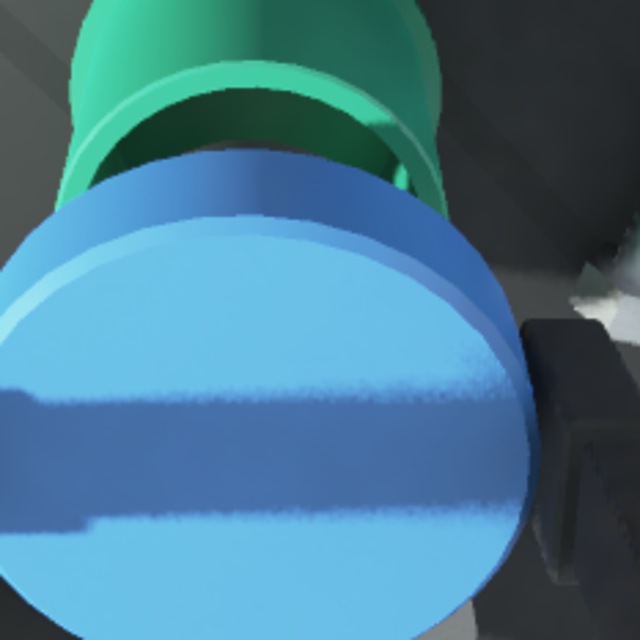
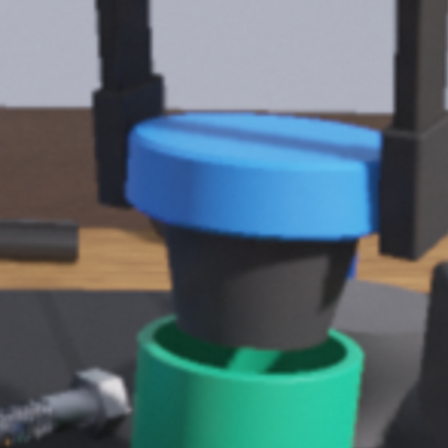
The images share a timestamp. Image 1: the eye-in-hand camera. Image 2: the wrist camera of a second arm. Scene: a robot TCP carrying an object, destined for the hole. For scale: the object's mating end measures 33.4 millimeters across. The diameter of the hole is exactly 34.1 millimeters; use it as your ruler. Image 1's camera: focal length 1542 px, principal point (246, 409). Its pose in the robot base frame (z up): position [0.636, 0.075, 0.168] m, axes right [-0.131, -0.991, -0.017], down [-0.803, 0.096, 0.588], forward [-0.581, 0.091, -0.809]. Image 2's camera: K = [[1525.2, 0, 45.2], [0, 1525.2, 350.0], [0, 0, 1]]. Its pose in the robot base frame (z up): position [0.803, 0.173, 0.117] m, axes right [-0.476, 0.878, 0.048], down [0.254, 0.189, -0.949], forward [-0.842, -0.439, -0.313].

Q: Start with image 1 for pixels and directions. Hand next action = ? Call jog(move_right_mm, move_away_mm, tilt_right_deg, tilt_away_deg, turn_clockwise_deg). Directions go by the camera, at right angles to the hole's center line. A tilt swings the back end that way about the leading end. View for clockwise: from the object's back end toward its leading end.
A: jog(0.0, 0.0, 0, 0, 0)
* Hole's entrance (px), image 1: (251, 248)
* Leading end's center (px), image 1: (250, 264)
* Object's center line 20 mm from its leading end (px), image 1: (247, 383)
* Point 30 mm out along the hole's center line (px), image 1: (246, 431)
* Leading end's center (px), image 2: (251, 326)
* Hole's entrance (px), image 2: (249, 342)
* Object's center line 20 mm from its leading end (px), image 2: (262, 214)
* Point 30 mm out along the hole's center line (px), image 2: (265, 174)
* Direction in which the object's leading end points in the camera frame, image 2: [-0.05, 0.95, 0.31]
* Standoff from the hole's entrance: 2.9 mm
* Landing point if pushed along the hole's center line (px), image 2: (249, 342)
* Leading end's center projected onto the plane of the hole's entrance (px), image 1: (251, 248)
